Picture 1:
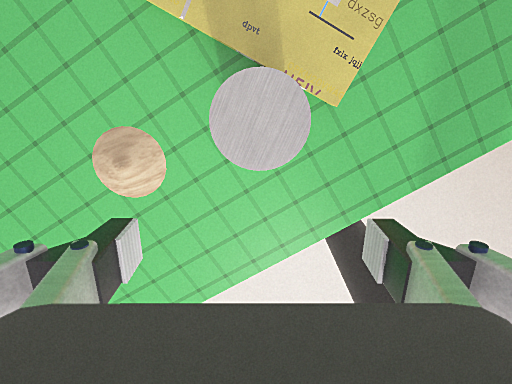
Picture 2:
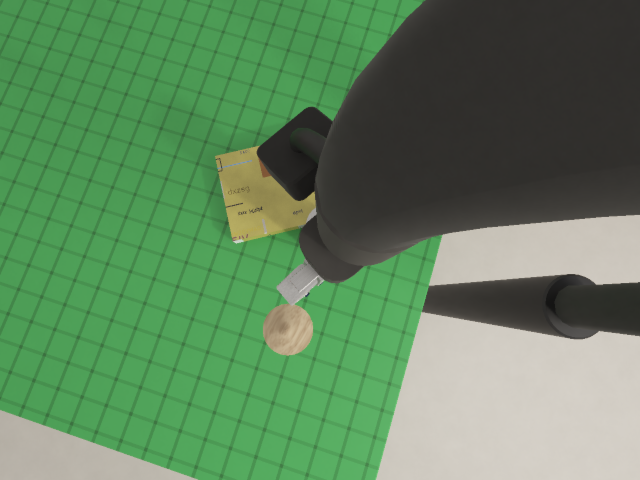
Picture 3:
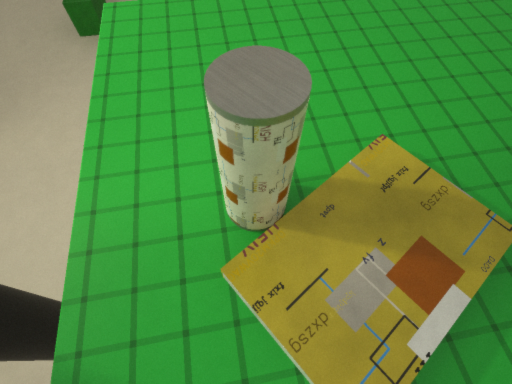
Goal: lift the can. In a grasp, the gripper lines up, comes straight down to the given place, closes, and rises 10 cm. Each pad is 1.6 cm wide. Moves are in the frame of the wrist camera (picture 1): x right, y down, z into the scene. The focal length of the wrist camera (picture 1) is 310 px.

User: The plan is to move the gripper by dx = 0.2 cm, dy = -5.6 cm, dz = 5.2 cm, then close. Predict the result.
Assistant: It's held firmly, and lifts cleanly.
